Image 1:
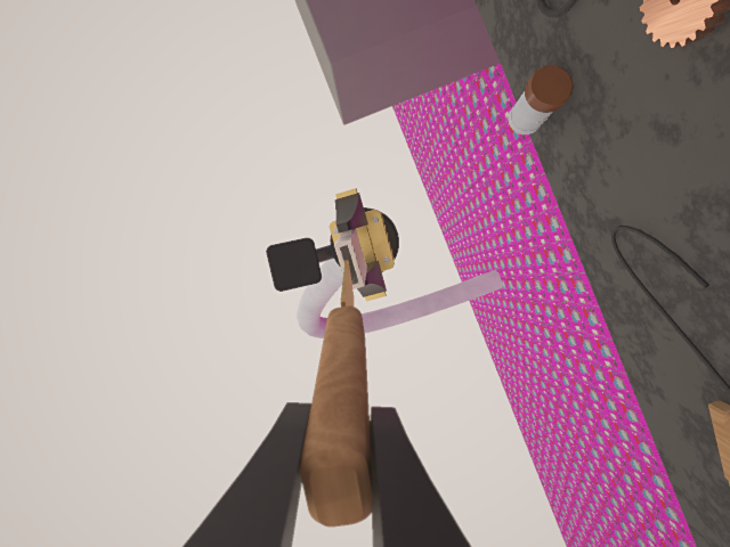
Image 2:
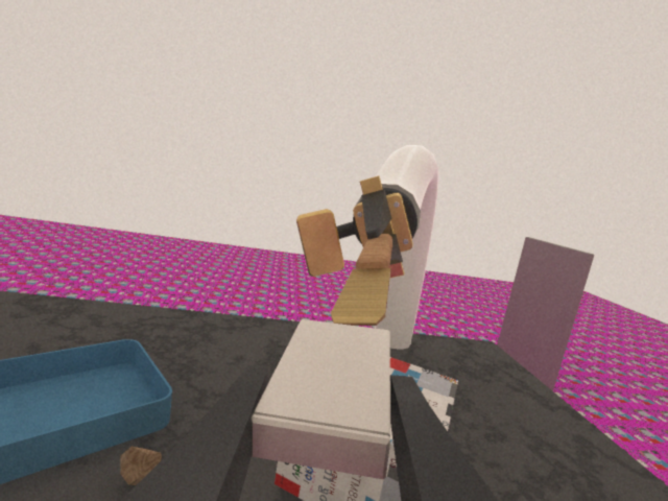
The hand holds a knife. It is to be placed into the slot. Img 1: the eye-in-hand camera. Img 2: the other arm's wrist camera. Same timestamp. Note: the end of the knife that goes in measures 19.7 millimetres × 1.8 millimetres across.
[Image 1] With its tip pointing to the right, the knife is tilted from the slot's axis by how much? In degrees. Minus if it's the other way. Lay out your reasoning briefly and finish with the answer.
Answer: Tip at (349, 274)
50 mm back along its center line: (347, 308)
If it were straight, that would be at (340, 305)
The difference has a component of 7.0 px to the right
At about 2.44 px/mm, that's 7.0 / 2.44 = 2.9 mm
Its back end leans asin(2.9 / 50) = 3° that way, so its tip points to the left
Answer: -3
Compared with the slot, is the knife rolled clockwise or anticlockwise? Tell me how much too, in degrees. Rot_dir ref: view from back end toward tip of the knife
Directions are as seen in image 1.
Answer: 8 degrees clockwise
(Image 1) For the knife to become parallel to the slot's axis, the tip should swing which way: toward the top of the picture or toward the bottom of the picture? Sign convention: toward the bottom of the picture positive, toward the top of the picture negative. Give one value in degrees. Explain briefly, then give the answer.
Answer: Tip at (349, 274)
50 mm back along its center line: (347, 308)
If it were straight, that would be at (340, 305)
The difference has a component of 3.3 px toward the bottom of the picture
At about 2.31 px/mm, that's 3.3 / 2.31 = 1.4 mm
Its back end leans asin(1.4 / 50) = 2° that way, so its tip points toward the top of the picture
Answer: 2
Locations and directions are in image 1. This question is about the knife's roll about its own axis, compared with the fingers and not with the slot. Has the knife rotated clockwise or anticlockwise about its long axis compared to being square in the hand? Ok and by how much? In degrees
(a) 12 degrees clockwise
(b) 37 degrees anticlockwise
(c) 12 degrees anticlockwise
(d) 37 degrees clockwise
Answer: c
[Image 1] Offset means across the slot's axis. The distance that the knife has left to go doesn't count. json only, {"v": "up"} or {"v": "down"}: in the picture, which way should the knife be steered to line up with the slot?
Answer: {"v": "up"}
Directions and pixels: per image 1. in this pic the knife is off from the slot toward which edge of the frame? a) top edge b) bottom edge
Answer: b
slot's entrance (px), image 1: (349, 265)
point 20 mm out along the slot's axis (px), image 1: (346, 274)
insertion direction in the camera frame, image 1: [0.04, -0.25, 0.97]
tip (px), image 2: (354, 324)
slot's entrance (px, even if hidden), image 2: (343, 338)
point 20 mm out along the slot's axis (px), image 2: (350, 310)
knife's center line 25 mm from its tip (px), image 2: (362, 298)
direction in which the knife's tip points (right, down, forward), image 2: [-0.18, 0.22, -0.96]
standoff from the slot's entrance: 10.6 mm
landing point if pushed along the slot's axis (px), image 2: (351, 339)
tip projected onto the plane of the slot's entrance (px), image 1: (351, 269)
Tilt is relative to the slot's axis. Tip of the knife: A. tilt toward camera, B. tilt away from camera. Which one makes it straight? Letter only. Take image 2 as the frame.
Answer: B
